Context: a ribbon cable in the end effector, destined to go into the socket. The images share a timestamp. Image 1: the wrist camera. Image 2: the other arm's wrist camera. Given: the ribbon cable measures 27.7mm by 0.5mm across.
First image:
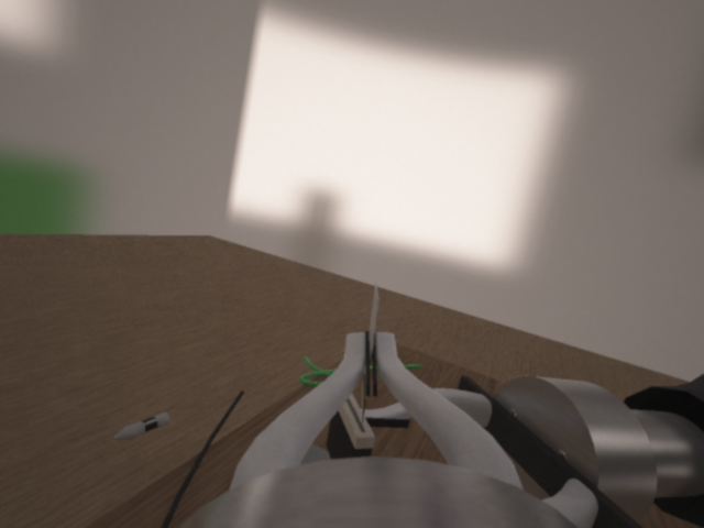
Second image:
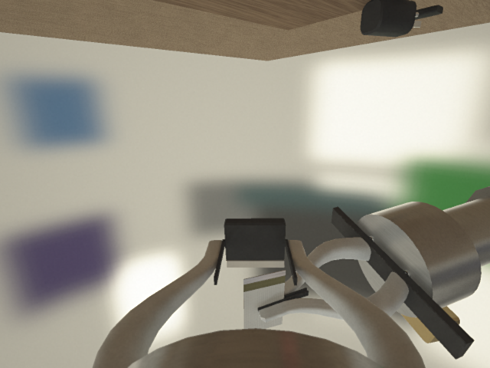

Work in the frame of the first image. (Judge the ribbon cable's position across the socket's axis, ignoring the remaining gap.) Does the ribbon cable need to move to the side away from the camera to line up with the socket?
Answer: Yes
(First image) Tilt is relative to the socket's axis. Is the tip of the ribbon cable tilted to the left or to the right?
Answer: The tip is tilted to the right.
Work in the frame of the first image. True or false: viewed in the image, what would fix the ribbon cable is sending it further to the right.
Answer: False
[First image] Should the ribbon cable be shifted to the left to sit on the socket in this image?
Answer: Yes
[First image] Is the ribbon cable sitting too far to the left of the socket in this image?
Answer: No
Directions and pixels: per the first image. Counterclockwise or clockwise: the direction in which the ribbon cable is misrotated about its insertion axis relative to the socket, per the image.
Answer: clockwise
